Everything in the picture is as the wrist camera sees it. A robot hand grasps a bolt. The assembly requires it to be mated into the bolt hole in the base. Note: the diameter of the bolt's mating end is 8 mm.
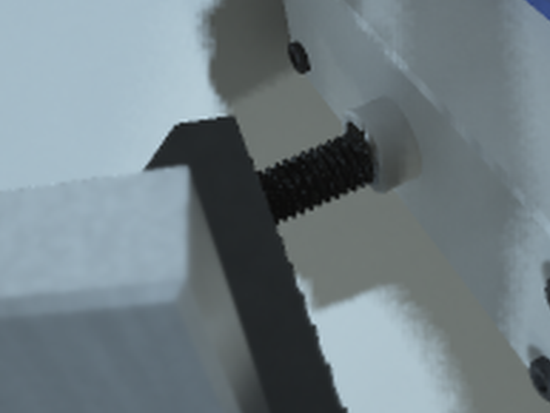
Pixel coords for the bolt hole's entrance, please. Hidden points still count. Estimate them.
[362, 153]
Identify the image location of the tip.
[361, 157]
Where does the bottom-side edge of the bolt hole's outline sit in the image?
[376, 185]
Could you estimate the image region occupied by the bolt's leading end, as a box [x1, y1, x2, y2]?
[348, 130, 374, 183]
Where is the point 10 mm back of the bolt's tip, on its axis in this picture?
[294, 186]
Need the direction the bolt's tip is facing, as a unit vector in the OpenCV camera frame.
[0.91, -0.38, 0.15]
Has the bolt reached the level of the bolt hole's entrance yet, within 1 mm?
yes
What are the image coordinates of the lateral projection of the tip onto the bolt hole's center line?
[361, 154]
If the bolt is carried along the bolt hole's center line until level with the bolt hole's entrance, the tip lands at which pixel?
[362, 156]
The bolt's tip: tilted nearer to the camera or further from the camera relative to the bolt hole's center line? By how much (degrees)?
0 degrees
